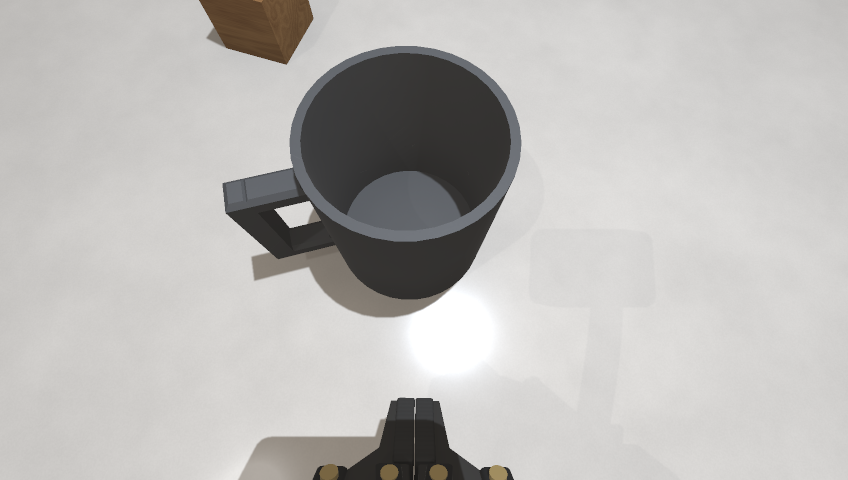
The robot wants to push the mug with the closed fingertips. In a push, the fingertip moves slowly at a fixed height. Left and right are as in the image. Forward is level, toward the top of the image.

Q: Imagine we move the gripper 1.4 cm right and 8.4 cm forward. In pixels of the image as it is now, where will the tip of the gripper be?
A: [450, 192]

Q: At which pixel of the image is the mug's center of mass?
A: [395, 203]

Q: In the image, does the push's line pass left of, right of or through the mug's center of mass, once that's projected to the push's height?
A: Right of it

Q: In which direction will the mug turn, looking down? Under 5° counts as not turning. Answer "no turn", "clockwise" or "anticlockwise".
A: anticlockwise

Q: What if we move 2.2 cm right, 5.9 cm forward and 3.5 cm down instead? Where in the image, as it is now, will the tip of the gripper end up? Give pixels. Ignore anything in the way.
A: [462, 273]
